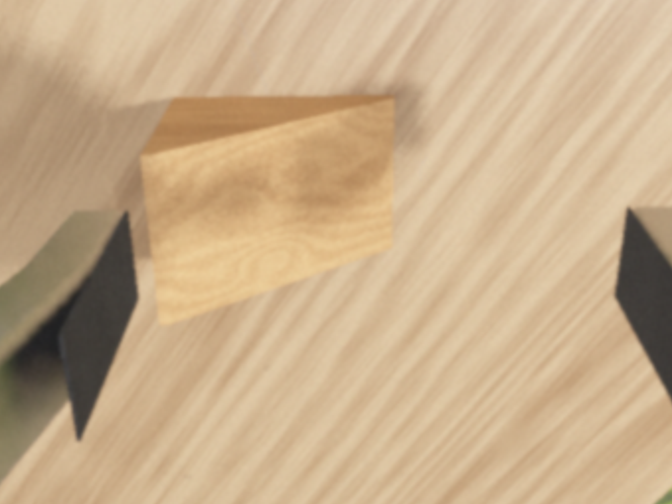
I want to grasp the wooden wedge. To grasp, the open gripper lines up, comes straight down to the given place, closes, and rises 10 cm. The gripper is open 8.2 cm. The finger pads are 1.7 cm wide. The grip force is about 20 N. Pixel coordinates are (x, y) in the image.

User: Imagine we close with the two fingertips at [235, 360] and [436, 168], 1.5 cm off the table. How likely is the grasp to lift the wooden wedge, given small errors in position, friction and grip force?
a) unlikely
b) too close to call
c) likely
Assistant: a
